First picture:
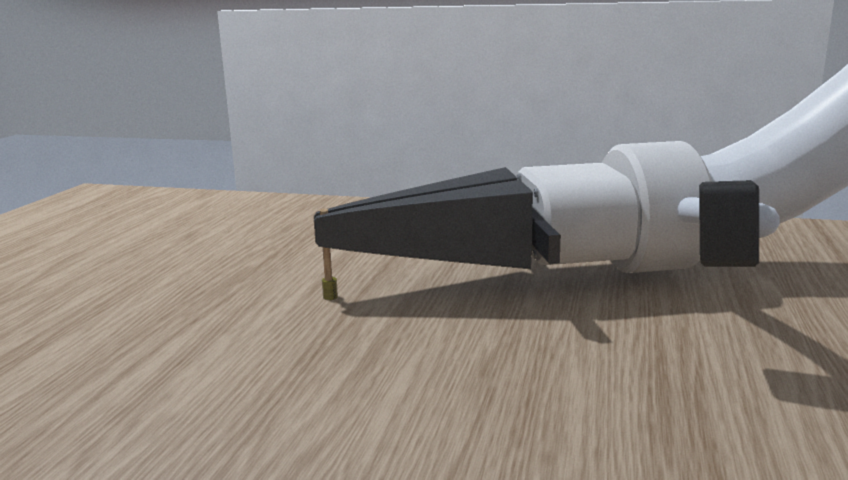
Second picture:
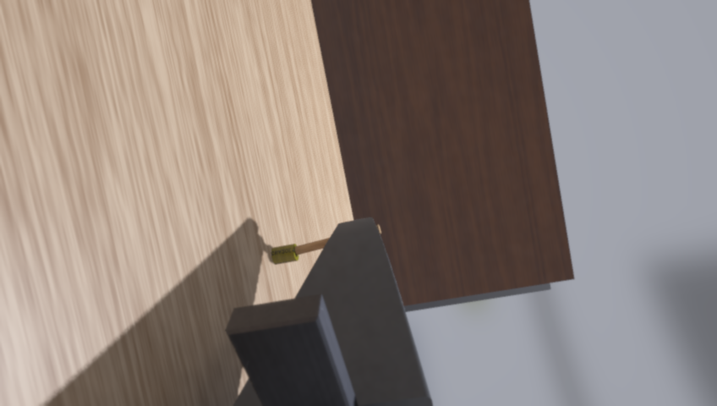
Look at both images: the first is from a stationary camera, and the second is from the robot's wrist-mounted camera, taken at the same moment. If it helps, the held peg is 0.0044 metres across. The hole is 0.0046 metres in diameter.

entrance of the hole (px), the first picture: (329, 279)
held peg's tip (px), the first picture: (328, 279)
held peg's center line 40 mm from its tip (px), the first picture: (324, 213)
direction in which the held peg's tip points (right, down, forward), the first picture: [0.01, 0.92, 0.40]
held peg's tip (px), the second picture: (296, 250)
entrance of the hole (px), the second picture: (296, 252)
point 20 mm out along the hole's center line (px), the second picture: (335, 245)
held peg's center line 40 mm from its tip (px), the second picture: (375, 230)
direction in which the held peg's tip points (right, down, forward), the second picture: [-0.96, 0.26, 0.14]
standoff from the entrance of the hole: 0.3 mm
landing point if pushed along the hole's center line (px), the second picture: (296, 250)
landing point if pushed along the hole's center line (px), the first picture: (328, 279)

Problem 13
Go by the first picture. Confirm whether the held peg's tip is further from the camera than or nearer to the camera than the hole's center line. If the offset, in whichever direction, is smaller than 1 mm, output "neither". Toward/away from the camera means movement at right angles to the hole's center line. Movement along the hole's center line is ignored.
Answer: neither

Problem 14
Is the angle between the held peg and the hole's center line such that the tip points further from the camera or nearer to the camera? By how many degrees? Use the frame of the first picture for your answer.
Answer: further, 5°

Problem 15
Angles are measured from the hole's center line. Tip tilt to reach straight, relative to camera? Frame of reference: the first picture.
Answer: 5° toward the camera.

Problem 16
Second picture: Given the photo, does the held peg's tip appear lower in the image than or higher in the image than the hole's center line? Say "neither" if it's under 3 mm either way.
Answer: neither
